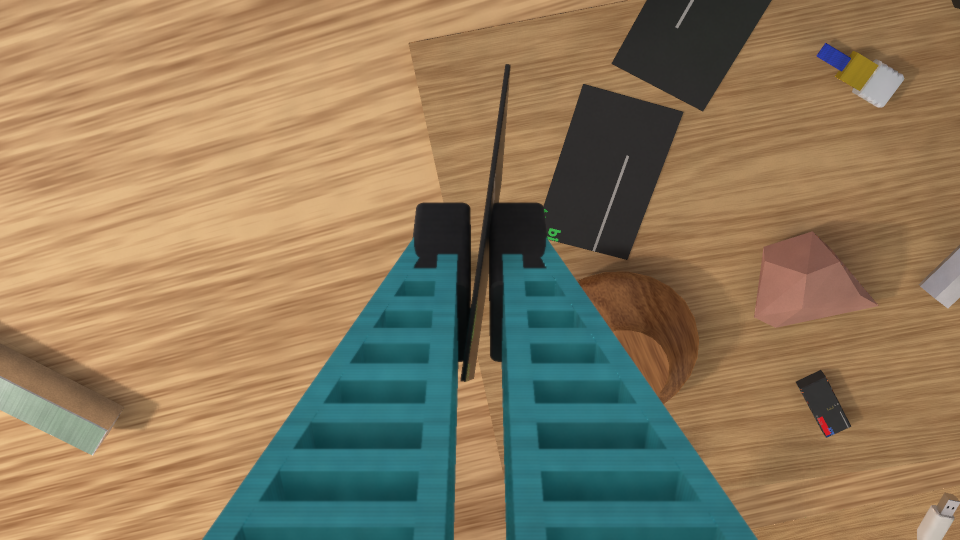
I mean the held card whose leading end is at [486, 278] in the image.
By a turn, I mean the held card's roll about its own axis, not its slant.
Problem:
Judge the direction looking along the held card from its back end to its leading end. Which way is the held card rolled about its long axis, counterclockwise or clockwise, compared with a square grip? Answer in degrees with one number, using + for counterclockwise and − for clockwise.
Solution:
-8

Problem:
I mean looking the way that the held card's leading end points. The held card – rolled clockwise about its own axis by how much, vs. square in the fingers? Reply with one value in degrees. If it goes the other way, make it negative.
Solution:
8

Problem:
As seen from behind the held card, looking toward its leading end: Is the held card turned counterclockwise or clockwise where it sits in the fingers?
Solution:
clockwise
